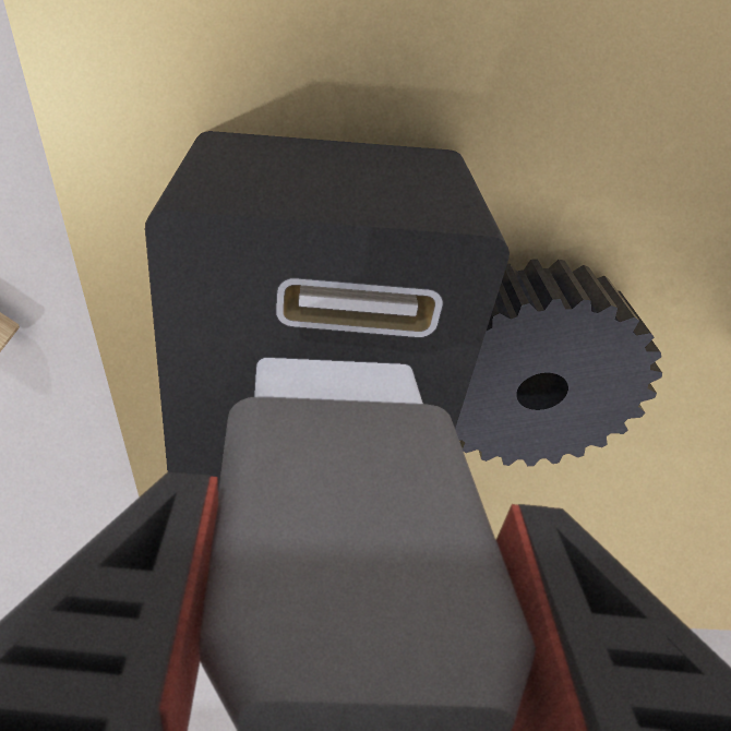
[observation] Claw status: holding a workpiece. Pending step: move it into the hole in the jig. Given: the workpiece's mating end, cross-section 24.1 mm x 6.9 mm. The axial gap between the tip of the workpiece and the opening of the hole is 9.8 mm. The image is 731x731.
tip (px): [333, 378]
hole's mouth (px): [358, 308]
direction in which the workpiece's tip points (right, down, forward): [0.00, -0.53, 0.85]
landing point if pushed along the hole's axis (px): [333, 341]
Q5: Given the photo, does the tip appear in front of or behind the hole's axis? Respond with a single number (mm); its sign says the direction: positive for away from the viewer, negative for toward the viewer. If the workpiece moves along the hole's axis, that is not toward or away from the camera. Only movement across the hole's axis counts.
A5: 6.5
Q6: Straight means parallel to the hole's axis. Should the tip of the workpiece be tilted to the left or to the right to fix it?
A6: The tip should be tilted to the right.
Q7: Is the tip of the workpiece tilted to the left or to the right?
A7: The tip is tilted to the left.
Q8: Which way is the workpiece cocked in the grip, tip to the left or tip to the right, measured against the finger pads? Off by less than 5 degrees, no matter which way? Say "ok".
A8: ok
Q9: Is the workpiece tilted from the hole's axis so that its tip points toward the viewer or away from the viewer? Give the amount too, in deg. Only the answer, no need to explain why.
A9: 4 degrees away
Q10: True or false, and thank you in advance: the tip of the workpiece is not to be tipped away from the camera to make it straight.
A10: True
